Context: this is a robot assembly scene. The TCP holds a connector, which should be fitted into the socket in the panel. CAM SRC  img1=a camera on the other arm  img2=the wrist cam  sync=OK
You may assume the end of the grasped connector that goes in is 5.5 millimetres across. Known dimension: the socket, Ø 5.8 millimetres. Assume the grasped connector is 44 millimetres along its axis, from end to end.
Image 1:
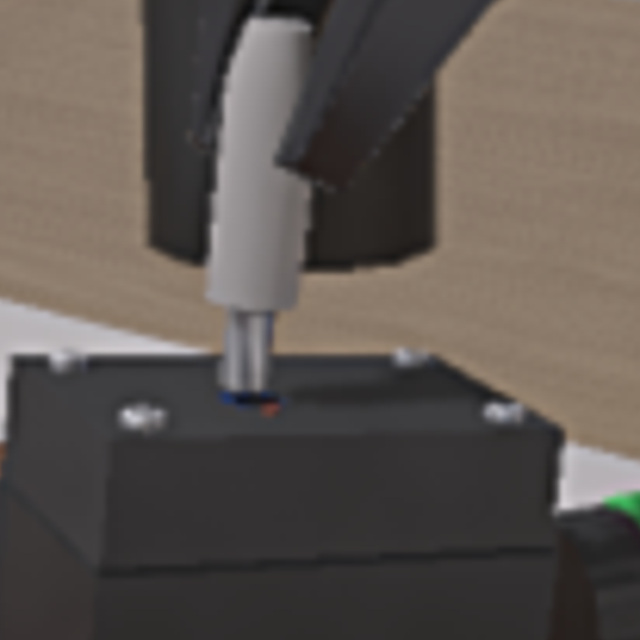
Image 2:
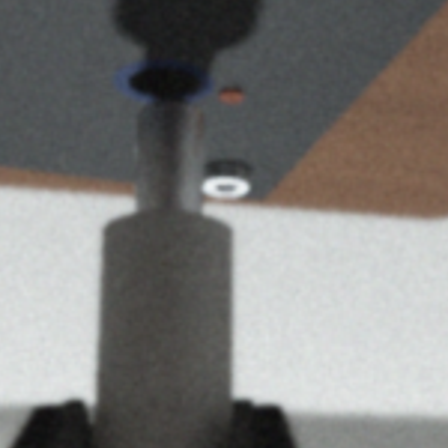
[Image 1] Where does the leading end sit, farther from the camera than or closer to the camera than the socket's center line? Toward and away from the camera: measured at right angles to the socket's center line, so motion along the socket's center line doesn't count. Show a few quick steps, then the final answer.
Image 1: leading end at (243, 392), socket at (253, 399)
Image 2: leading end at (171, 107), socket at (164, 82)
Let g be the gap along the axis, d the offset away from image 1's camera, and s the offset to the right in image 1
s ≈ -1.3 mm
In image 1 it looks 0.8 mm out along the axis: 0.97 g + 0.24 d = 0.8
In image 2 it looks 0.7 mm across the axis (right is positive): -0.82 d + 0.58 s = 0.7
Solving: g = 1.3 mm, d = -1.8 mm
=> closer
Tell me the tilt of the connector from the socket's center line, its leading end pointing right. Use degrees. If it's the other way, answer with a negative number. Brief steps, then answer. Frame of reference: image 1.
Leading end at (243, 392)
30 mm back along its center line: (268, 140)
If it were straight, that would be at (266, 140)
The difference has a component of 1.9 px right
At about 8.95 px/mm, that's 1.9 / 8.95 = 0.2 mm
Its back end leans asin(0.2 / 30) = 0° that way
=> 0
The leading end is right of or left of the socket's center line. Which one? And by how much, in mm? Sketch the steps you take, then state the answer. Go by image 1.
Leading end at (243, 392), socket at (253, 399)
Gap along the axis ≈ 1.2 mm
Pushed straight in, it lands at (242, 402)
Its miss has a component of 11.0 px left
Scale that way ≈ 8.75 px/mm
Offset = 11.0 / 8.75 = 1.3 mm
=> left, 1.3 mm
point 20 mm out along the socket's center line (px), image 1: (268, 233)
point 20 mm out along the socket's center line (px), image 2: (154, 320)
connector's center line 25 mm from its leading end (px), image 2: (163, 408)
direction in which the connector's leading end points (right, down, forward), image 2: [-0.02, -0.92, 0.38]
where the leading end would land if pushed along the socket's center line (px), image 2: (172, 94)
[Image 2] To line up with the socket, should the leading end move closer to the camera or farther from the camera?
closer
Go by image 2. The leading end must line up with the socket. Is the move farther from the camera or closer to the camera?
closer
